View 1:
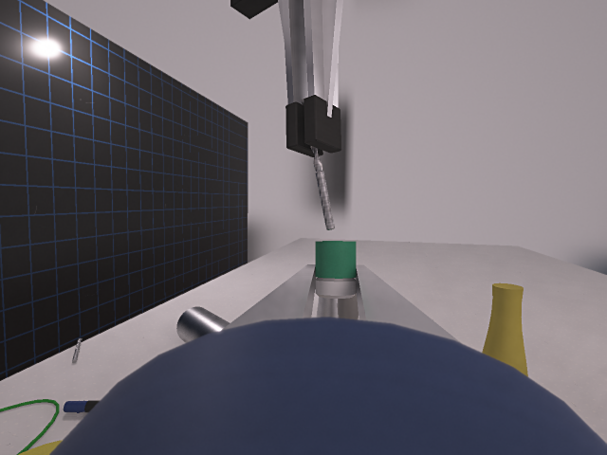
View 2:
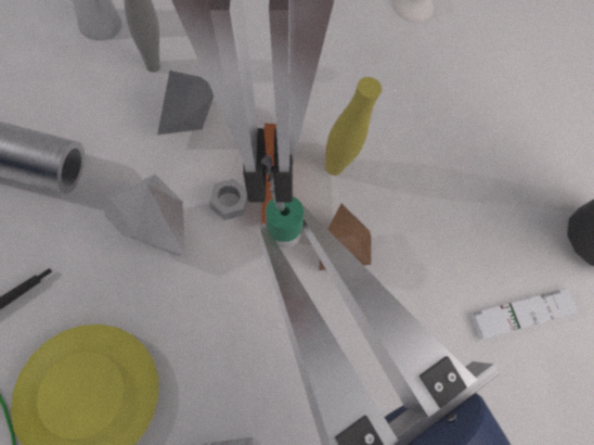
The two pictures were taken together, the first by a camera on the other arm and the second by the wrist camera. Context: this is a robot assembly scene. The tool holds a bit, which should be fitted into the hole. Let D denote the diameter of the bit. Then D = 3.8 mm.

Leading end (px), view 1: [330, 229]
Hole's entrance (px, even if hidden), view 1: [335, 241]
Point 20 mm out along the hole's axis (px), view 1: [335, 196]
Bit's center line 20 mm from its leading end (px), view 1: [322, 185]
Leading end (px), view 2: [280, 207]
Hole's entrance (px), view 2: [284, 211]
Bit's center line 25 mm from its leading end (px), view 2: [275, 190]
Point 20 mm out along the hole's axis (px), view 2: [285, 189]
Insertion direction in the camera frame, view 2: [-0.04, 0.44, 0.90]
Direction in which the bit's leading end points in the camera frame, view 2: [0.05, 0.25, 0.97]
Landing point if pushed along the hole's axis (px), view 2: [280, 212]
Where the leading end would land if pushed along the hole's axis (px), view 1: [330, 241]
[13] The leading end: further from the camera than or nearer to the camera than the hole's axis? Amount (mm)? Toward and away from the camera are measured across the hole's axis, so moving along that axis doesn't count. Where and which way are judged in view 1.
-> Further, 0.4 mm
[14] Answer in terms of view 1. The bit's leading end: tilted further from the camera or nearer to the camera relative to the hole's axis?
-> Further
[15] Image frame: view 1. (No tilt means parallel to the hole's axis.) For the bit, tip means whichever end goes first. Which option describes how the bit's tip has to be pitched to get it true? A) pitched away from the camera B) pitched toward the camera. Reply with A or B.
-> B
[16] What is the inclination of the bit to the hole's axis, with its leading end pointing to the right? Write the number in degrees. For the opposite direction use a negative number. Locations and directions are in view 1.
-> 11
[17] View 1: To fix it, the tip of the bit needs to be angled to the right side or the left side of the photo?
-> It needs to be angled to the left side.
